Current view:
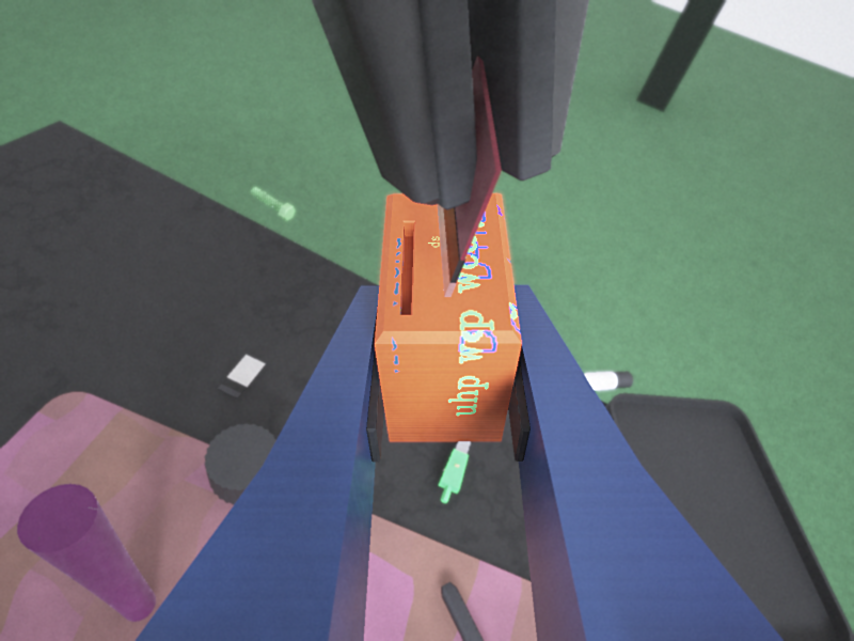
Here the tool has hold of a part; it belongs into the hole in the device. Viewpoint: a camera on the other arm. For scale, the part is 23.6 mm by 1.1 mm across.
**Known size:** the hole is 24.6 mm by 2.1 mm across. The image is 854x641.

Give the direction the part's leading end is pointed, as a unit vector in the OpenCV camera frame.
[-0.19, 0.50, 0.85]

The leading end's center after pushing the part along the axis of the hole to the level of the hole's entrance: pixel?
(442, 274)

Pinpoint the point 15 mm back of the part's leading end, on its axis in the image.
(464, 176)

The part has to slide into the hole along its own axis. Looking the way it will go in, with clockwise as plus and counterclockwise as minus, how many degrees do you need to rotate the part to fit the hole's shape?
+4°

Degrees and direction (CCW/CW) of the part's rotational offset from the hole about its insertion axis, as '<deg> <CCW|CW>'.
4 CCW

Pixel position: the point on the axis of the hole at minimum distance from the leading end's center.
(405, 229)

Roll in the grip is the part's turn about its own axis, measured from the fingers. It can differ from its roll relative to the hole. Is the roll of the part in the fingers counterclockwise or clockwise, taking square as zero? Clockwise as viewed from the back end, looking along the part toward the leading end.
clockwise

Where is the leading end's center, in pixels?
(442, 239)

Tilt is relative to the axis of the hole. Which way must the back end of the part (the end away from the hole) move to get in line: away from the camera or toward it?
Away from the camera

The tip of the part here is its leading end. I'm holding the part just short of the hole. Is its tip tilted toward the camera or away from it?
Away from the camera.

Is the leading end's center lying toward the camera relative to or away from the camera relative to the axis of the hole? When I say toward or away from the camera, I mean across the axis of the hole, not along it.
toward

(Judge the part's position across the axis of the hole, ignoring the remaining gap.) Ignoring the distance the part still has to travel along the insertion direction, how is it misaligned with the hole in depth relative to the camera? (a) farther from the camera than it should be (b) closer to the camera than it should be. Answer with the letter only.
b

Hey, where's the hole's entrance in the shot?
(407, 264)
